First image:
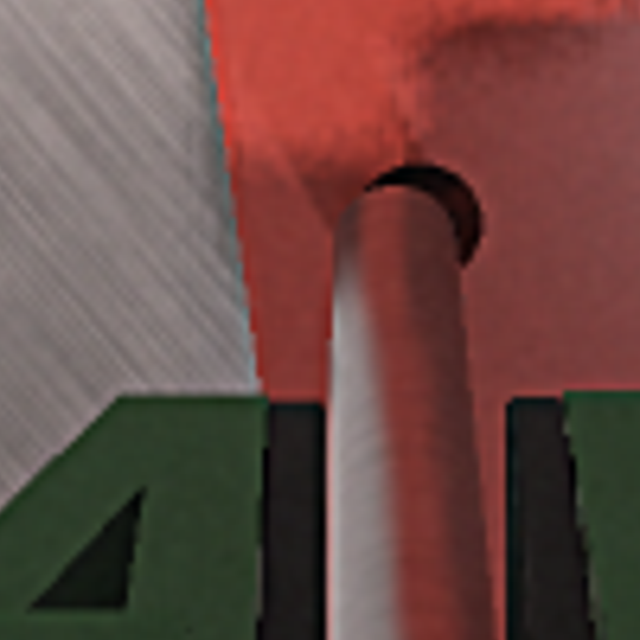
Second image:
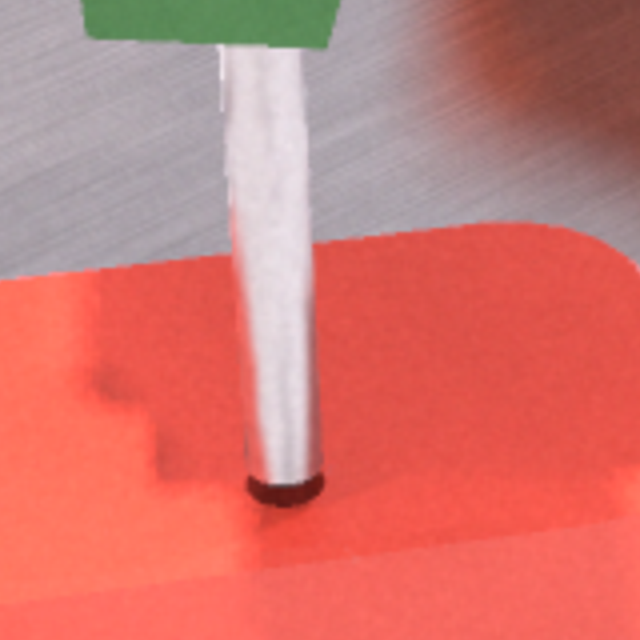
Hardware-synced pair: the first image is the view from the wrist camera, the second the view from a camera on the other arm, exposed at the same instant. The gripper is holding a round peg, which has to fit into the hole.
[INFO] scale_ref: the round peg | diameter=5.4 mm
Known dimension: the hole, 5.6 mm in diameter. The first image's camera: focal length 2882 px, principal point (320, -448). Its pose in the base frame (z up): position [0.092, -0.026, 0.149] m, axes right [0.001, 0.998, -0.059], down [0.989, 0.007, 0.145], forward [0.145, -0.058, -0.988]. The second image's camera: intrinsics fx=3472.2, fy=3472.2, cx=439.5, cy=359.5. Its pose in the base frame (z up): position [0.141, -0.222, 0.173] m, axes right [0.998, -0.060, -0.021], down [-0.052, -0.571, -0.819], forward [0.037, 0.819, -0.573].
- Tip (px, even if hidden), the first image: (394, 239)
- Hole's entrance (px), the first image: (419, 223)
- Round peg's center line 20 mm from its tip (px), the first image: (403, 450)
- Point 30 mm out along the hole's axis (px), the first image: (397, 560)
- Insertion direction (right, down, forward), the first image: [0.06, -0.14, 0.99]
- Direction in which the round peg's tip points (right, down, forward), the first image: [0.01, -0.15, 0.99]
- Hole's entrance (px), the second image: (285, 483)
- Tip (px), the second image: (284, 471)
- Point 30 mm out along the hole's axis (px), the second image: (263, 109)
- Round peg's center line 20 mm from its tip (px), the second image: (270, 217)
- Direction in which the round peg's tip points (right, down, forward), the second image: [0.02, 0.85, 0.53]
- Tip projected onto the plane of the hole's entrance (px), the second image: (286, 492)
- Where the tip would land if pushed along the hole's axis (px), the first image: (395, 223)
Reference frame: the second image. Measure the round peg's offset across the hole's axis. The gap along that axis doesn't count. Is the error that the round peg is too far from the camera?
No
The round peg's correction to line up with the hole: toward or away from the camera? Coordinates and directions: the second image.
Away
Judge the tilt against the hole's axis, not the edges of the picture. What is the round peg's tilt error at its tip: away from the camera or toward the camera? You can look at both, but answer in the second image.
The tip is off by 3° toward the camera.
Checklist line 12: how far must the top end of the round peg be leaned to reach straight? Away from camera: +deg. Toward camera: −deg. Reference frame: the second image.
-3°
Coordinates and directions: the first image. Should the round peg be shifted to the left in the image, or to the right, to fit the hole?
It should be shifted to the right.
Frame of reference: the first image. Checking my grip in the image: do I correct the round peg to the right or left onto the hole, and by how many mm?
Right, 1.0 mm
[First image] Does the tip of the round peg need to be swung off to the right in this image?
Yes.
